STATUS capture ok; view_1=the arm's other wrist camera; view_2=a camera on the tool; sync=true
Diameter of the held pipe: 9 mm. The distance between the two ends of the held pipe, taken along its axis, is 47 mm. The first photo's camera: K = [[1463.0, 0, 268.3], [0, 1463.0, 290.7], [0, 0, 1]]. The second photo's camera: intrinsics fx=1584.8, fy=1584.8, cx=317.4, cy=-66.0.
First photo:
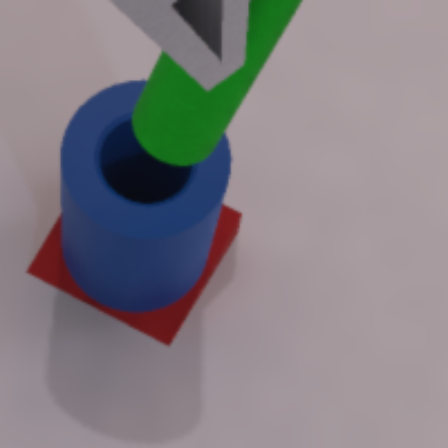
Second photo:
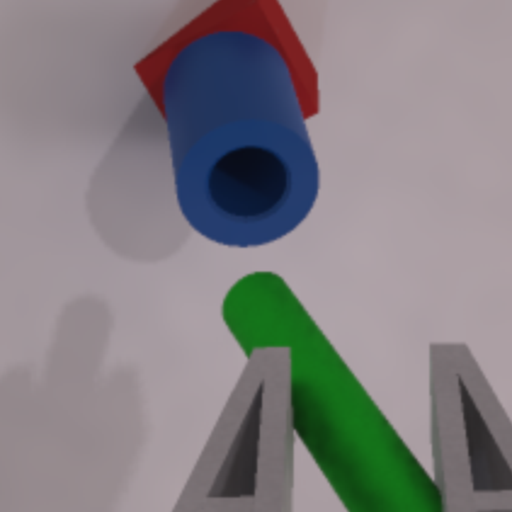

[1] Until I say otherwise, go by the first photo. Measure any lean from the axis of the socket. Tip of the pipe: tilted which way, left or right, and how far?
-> 11° to the left
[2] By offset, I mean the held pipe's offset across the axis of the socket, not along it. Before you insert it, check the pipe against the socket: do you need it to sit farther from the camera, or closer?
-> Farther
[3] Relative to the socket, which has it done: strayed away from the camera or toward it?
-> toward
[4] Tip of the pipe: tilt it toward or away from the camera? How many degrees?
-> Away, 10°
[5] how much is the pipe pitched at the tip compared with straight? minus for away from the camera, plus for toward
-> +10°
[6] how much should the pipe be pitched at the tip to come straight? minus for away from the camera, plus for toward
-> -10°
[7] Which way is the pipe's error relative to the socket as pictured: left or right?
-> Right
